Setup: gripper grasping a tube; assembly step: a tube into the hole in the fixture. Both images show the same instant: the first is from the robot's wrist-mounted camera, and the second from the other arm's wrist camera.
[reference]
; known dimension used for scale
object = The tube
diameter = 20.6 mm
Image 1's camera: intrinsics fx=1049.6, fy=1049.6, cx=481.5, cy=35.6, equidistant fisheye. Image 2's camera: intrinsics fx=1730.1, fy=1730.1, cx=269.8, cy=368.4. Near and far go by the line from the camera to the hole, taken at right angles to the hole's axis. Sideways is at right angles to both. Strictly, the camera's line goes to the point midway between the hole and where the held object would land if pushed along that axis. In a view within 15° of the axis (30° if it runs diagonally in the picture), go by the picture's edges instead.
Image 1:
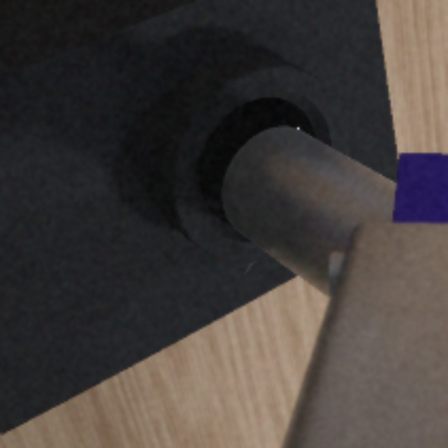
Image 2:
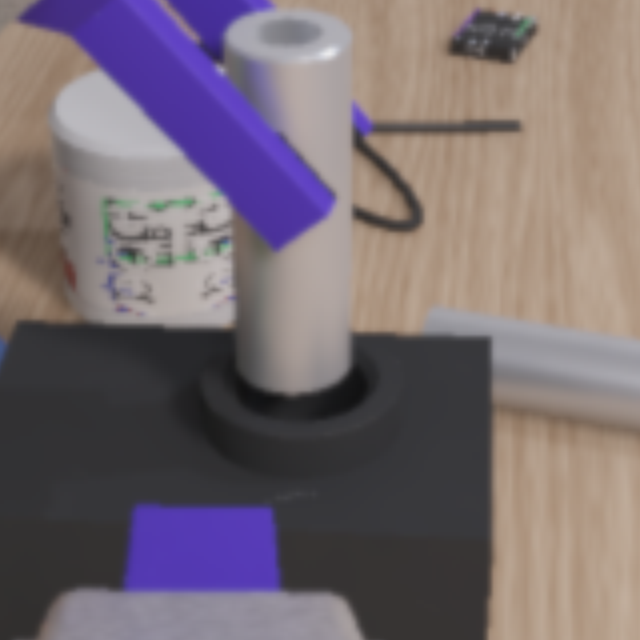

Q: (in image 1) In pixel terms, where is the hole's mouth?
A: (265, 167)

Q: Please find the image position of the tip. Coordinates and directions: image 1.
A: (273, 183)

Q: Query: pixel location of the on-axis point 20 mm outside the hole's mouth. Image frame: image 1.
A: (332, 209)

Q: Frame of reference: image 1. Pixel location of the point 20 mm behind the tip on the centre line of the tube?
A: (342, 227)

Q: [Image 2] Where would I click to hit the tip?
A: (293, 360)

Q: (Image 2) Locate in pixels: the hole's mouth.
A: (300, 376)

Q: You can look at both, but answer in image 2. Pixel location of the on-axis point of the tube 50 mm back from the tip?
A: (288, 106)

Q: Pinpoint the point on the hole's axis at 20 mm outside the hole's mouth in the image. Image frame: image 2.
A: (299, 281)

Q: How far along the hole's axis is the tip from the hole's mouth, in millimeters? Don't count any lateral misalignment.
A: 4 mm

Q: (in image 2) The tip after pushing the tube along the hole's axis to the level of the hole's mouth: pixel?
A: (293, 379)

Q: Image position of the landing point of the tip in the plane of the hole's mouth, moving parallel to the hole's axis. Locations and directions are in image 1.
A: (260, 175)

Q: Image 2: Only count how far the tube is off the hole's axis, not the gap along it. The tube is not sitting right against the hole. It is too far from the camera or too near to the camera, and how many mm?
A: Too near to the camera, by 1 mm.

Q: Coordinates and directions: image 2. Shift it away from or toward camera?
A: Away

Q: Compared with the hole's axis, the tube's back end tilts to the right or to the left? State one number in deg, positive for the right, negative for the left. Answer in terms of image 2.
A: 0
